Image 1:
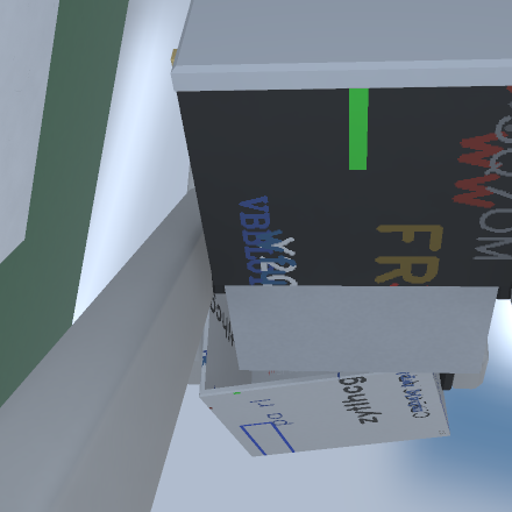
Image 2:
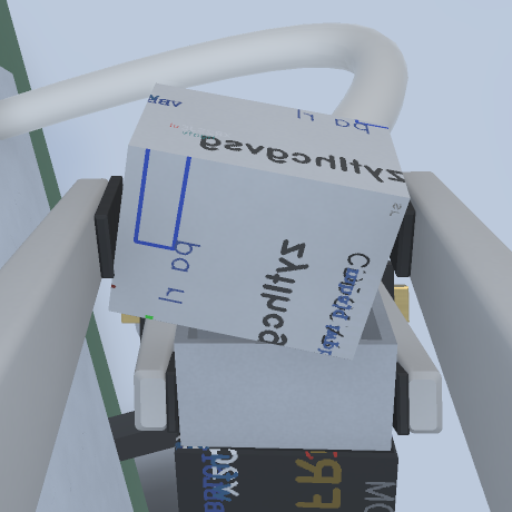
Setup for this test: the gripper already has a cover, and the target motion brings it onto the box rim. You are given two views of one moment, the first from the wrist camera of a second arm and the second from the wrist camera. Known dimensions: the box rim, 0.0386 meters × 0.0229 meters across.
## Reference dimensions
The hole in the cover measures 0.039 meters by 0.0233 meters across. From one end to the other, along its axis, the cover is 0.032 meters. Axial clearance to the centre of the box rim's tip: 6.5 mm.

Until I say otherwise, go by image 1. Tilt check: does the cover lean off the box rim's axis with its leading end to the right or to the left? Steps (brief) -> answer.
Leading end at (308, 316)
30 mm back along its center line: (342, 383)
If it were straight, that would be at (313, 401)
The difference has a component of 29.8 px to the right
At about 4.72 px/mm, that's 29.8 / 4.72 = 6.3 mm
Its tail end leans asin(6.3 / 30) = 12° that way, so its leading end points to the left
Answer: Left

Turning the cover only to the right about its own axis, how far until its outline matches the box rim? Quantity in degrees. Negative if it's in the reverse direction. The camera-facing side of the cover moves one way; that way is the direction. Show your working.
Across its leading end, its midline runs from (203, 331) to (420, 300)
Matched to the box rim, that would run from (203, 327) to (420, 304)
So it's rolled about 2° to the right
Answer: -2

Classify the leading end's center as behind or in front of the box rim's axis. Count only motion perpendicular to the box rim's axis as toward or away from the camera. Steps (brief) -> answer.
Image 1: leading end at (308, 316), box rim at (356, 313)
Image 2: leading end at (233, 289), box rim at (280, 308)
Let g be the gap along the axis, d the offset away from image 1's camera, and s the offset to the right in image 1
s ≈ -8.6 mm
In image 1 it looks 0.8 mm out along the axis: 0.59 g - 0.81 d - 0.04 s = 0.8
In image 2 it looks 3.2 mm out along the axis: 0.85 g - 0.53 d + 0.01 s = 3.2
Solving: g = 6.4 mm, d = 4.1 mm
Answer: Behind

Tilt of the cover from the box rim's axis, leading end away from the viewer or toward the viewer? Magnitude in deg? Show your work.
Leading end at (308, 316)
30 mm back along its center line: (342, 383)
If it were straight, that would be at (313, 401)
The difference has a component of 15.7 px away from the viewer
At about 4.25 px/mm, that's 15.7 / 4.25 = 3.7 mm
Its tail end leans asin(3.7 / 30) = 7° that way, so its leading end points toward the viewer
Answer: Toward, 7°

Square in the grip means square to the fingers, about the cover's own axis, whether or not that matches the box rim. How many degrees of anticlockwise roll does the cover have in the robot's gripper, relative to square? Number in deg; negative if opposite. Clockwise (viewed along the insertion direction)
-3
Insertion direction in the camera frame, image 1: [-0.06, -0.74, -0.67]
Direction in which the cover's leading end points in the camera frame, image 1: [-0.27, -0.63, -0.73]
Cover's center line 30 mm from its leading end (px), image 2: (266, 144)
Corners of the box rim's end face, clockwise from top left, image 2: (183, 279), (374, 278), (397, 344), (173, 343)
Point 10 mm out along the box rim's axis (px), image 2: (280, 261)
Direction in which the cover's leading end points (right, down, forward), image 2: [-0.13, 0.86, 0.49]
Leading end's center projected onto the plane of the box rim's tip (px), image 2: (234, 320)
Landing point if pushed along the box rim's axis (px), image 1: (307, 294)

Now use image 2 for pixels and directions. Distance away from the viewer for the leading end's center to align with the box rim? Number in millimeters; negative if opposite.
+4.2

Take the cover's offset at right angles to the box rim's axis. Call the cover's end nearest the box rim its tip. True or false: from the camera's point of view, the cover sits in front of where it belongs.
True
